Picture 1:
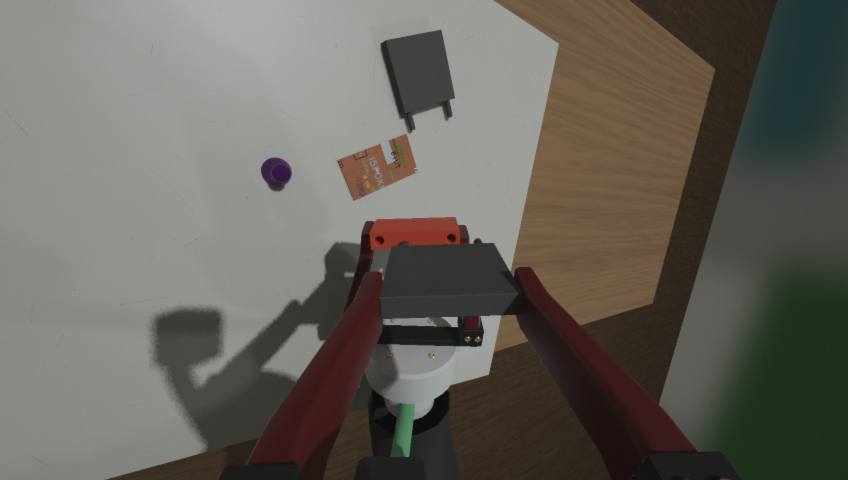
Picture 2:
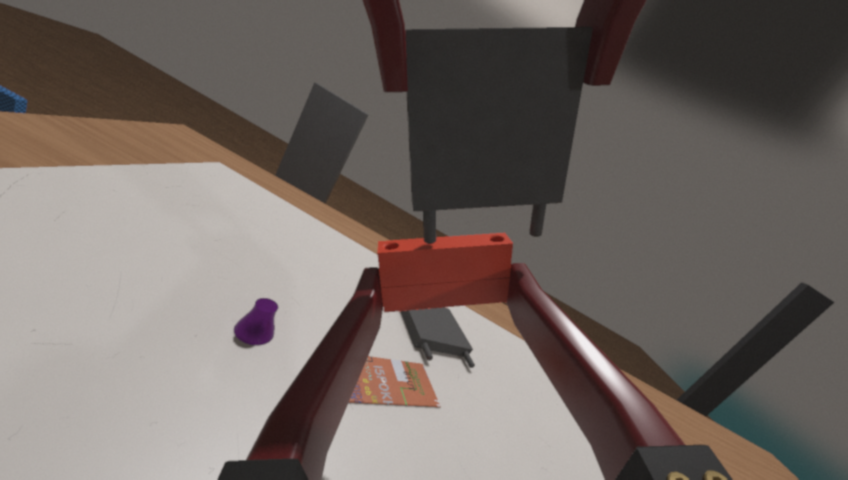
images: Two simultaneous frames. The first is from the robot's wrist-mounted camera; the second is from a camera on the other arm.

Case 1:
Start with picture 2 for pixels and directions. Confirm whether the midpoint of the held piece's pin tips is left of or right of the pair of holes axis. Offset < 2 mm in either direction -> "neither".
Right
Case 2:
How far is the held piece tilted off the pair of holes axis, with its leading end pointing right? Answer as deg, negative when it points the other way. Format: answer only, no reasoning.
0
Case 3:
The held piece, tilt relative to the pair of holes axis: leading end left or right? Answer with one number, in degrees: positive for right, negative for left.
0
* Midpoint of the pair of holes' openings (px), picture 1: (415, 239)
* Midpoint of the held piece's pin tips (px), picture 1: (441, 242)
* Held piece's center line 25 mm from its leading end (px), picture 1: (443, 258)
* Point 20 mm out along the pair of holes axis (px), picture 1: (414, 251)
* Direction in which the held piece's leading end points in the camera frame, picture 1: [-0.01, -0.37, 0.93]
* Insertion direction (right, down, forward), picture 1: [-0.01, -0.36, 0.93]
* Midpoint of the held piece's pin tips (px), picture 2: (483, 238)
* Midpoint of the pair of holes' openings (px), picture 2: (444, 242)
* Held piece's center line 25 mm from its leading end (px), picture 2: (486, 181)
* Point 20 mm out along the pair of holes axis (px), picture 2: (444, 198)
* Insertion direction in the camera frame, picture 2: [0.03, 0.89, 0.45]
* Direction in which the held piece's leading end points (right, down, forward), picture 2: [0.02, 0.89, 0.45]
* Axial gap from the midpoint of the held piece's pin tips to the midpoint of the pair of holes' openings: 1.5 mm
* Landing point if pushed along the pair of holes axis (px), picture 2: (483, 241)
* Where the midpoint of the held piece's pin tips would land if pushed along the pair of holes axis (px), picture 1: (441, 241)
